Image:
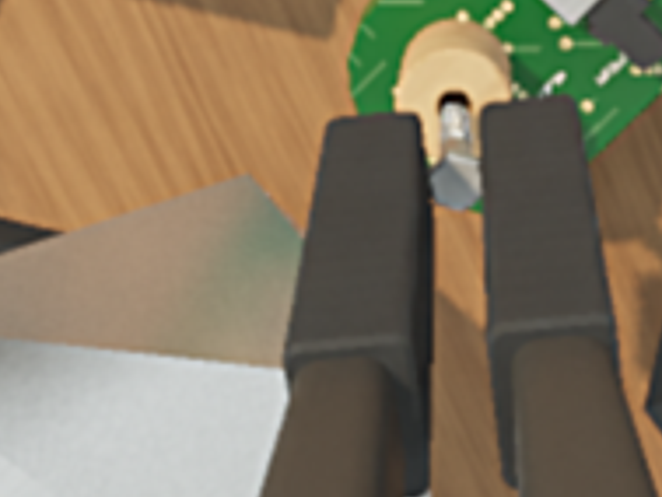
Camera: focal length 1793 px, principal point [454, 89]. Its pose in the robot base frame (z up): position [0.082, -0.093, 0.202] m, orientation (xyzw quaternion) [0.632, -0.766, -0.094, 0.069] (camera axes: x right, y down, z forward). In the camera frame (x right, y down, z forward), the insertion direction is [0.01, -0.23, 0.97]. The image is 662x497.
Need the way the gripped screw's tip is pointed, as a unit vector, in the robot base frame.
[0.01, 0.02, -1.00]
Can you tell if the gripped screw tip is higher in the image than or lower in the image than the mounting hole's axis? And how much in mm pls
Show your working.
Tip at [454, 118], mounting hole at [454, 106]
Gap along the axis ≈ 1.1 mm
Pushed straight in, it lands at [454, 116]
Its miss has a component of 9.4 px down in the image
Scale that way ≈ 9.79 px/mm
Offset = 9.4 / 9.79 = 1.0 mm
Final answer: Lower, 1.0 mm
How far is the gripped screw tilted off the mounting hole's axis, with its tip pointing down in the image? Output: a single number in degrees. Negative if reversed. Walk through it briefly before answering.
Tip at [454, 118]
20 mm back along its center line: [456, 175]
If it were straight, that would be at [451, 175]
The difference has a component of 0.5 px down in the image
At about 10.97 px/mm, that's 0.5 / 10.97 = 0.0 mm
Its tail end leans asin(0.0 / 20) = 0° that way
Final answer: 0
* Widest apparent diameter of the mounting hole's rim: 37 px
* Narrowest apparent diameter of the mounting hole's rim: 36 px
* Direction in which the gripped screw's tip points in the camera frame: [-0.01, -0.23, 0.97]
